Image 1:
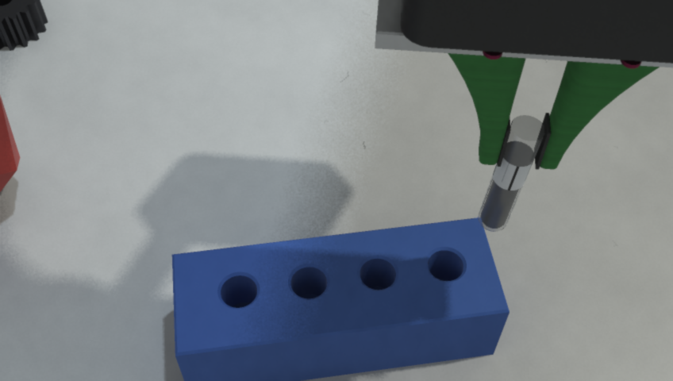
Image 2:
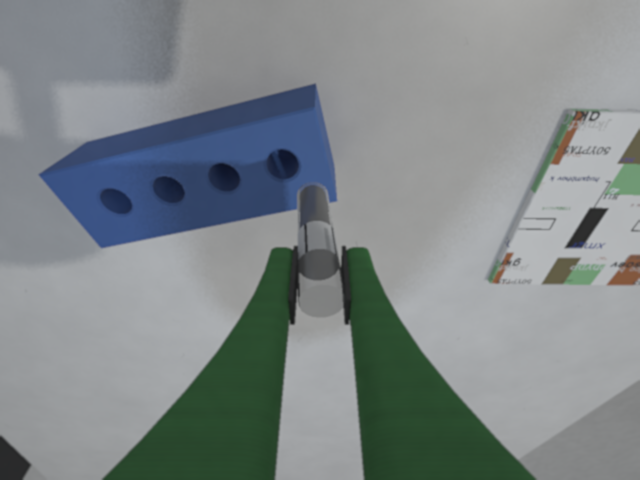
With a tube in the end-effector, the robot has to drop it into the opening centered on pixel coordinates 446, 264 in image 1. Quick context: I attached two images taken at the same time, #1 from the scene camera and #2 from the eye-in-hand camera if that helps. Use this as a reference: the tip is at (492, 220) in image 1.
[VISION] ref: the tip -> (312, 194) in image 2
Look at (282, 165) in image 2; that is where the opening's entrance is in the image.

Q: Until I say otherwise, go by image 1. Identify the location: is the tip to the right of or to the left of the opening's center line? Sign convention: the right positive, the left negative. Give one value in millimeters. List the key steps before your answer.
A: Tip at (492, 220), opening at (446, 264)
Gap along the axis ≈ 26.9 mm
Pushed straight in, it lands at (480, 261)
Its miss has a component of 32.5 px to the right
Scale that way ≈ 2.74 px/mm
Offset = 32.5 / 2.74 = 11.9 mm
So: +11.9

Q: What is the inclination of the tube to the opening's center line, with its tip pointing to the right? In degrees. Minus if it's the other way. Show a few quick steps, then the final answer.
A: Tip at (492, 220)
30 mm back along its center line: (513, 165)
If it were straight, that would be at (507, 167)
The difference has a component of 5.4 px to the right
At about 3.24 px/mm, that's 5.4 / 3.24 = 1.7 mm
Its back end leans asin(1.7 / 30) = 3° that way, so its tip points to the left
So: -3

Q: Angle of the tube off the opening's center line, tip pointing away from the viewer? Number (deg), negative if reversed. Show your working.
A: If it were straight, the tube would be seen about 36° from end-on
It's seen about 38° from end-on
Its back end leans 38 - 36 = 2° away from the viewer, so its tip points toward the viewer
So: -2

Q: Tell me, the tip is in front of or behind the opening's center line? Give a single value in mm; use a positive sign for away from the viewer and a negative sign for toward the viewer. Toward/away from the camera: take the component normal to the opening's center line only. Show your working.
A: Image 1: tip at (492, 220), opening at (446, 264)
Image 2: tip at (312, 194), opening at (282, 165)
Let g be the gap along the axis, d the offset away from image 1's camera, and s the offset to the right in image 1
s ≈ 11.9 mm
In image 1 it looks 18.2 mm out along the axis: 0.53 g + 0.85 d - 0.03 s = 18.2
In image 2 it looks 6.9 mm out along the axis: 0.44 g - 0.9 d - 0.04 s = 6.9
Solving: g = 27.0 mm, d = 5.0 mm
So: +5.0
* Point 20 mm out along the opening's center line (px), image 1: (452, 234)
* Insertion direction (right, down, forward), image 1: [-0.01, 0.59, 0.81]
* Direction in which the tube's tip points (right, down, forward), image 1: [-0.07, 0.61, 0.79]
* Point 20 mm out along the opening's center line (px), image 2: (277, 190)
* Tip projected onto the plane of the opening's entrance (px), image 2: (313, 160)
